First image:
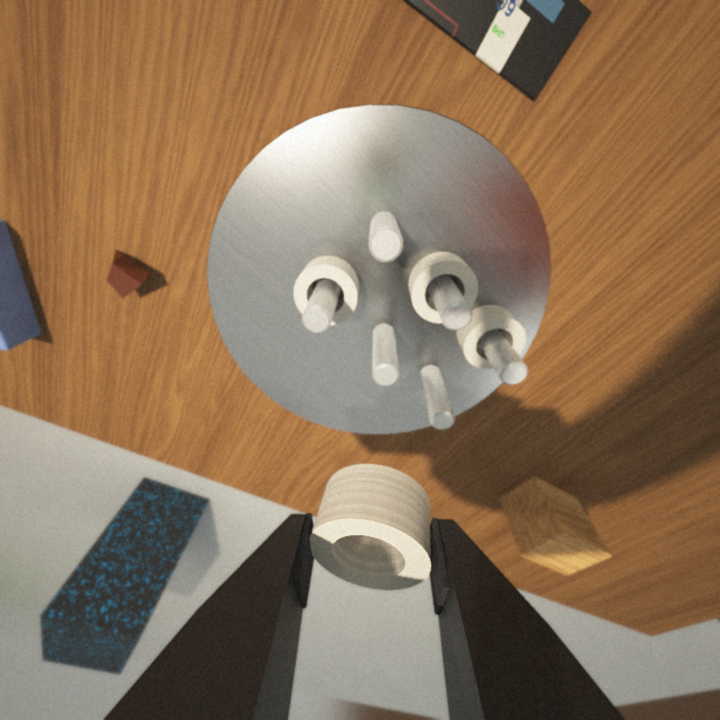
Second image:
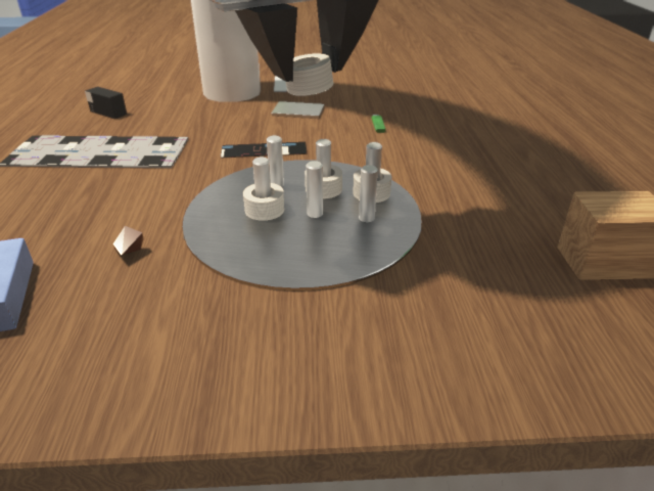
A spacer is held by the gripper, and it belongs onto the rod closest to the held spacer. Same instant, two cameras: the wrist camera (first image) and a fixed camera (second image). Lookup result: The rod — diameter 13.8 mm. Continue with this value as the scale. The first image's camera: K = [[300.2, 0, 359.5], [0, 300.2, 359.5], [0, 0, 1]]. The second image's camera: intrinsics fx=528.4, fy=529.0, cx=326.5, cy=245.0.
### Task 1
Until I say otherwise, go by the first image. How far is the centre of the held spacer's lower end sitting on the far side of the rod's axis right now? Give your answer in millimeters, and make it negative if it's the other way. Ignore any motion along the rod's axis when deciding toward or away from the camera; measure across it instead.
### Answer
3.4
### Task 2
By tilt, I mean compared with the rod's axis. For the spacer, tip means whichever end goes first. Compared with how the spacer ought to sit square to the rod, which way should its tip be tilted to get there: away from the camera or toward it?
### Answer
Toward it
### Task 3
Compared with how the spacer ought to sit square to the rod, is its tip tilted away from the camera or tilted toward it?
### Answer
Away from the camera
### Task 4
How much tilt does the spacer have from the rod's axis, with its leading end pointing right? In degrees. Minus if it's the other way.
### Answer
8
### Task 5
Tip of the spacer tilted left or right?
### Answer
Right
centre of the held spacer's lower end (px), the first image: (376,500)
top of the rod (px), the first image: (385,376)
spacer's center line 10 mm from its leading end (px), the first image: (372,529)
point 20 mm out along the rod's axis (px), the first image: (386,402)
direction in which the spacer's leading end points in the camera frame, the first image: [0.18, -0.49, 0.85]
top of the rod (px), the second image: (314,164)
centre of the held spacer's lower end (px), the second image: (310,86)
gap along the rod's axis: 65.9 mm
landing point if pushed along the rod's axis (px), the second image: (311,167)
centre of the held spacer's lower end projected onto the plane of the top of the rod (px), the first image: (376,381)
